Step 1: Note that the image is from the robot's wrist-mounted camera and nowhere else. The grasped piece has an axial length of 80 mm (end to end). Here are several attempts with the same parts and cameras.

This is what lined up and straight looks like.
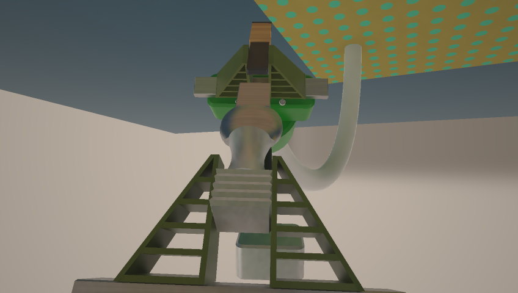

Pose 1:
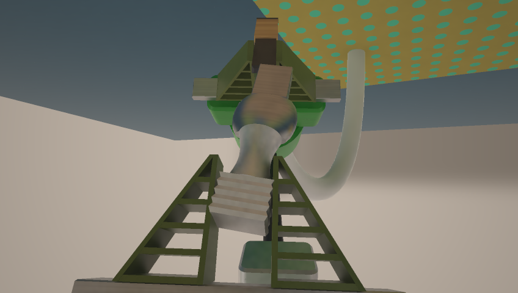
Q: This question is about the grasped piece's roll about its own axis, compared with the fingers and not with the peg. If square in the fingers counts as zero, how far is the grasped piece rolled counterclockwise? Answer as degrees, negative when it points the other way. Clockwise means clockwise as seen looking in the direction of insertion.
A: 1

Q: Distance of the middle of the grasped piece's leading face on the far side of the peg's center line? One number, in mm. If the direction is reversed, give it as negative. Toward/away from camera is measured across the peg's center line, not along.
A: -0.7

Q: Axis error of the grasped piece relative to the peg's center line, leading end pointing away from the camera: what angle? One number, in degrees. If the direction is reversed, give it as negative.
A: -14

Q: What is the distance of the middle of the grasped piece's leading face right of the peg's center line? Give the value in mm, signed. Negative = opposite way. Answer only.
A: 6.4
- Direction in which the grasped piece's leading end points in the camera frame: [0.19, -0.81, 0.55]

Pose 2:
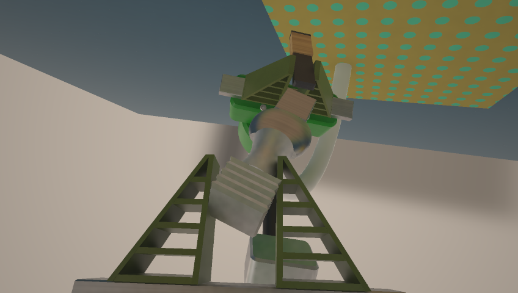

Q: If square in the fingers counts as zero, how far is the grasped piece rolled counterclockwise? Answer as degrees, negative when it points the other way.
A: -15

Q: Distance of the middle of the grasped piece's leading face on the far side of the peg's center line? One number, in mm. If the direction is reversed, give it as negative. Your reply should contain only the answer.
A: -0.9

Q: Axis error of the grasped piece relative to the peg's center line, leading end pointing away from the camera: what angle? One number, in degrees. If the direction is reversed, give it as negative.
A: 7

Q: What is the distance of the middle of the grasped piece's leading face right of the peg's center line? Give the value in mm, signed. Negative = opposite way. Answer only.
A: -2.9
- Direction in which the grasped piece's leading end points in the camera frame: [0.38, -0.59, 0.71]
